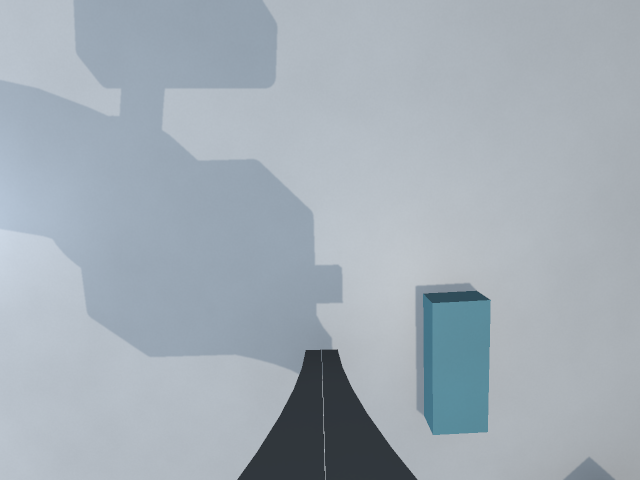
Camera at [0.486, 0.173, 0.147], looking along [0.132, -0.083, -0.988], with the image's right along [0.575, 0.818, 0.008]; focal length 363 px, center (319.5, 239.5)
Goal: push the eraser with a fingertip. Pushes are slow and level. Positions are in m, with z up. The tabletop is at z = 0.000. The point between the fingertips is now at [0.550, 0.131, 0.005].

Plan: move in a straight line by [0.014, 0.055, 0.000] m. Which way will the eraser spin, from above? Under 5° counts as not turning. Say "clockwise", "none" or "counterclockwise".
clockwise
